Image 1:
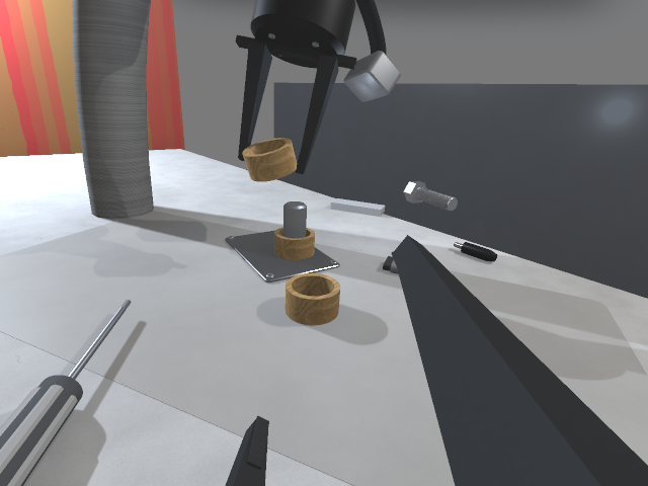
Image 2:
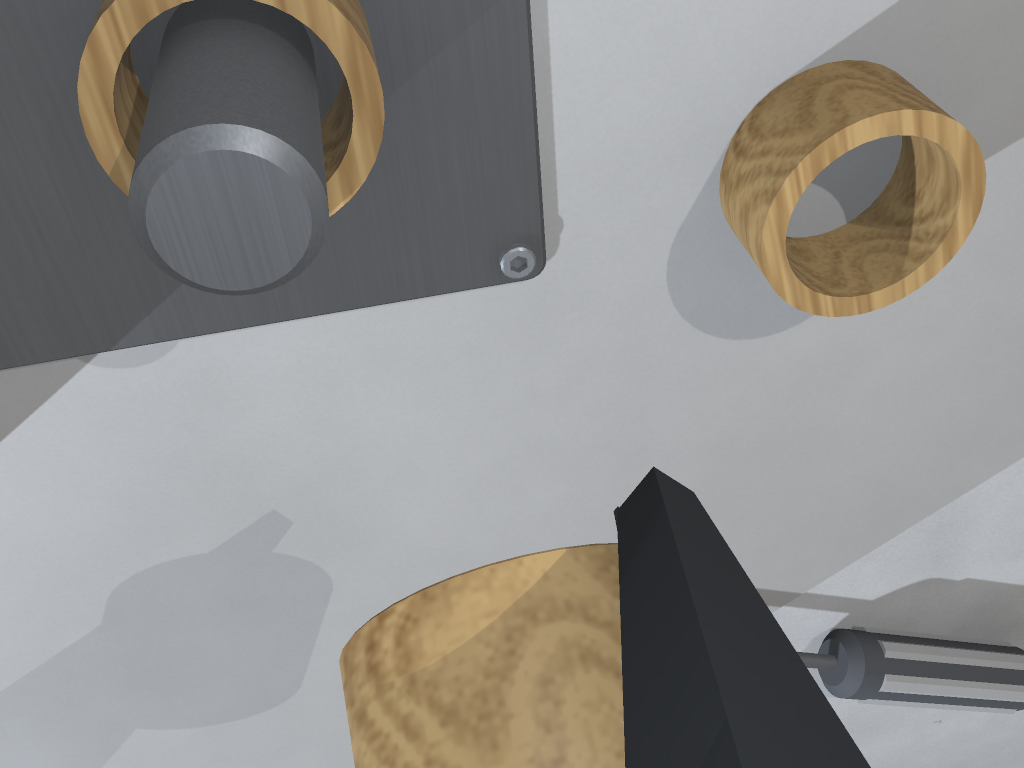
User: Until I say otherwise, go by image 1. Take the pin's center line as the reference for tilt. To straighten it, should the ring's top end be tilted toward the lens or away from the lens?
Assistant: Away from the lens, 10 degrees.
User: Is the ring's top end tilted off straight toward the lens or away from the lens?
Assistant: Toward the lens, 10 degrees.
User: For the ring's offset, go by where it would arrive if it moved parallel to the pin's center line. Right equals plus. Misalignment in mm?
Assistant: -18.8 mm
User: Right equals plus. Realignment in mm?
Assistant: 18.8 mm
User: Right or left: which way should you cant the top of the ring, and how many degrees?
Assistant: Right, 15 degrees
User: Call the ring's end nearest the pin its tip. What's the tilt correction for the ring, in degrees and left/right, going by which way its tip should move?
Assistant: 15° left
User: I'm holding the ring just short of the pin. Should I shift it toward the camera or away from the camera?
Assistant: I should shift it away from the camera.
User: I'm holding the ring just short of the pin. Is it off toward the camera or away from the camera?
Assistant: It's off toward the camera.
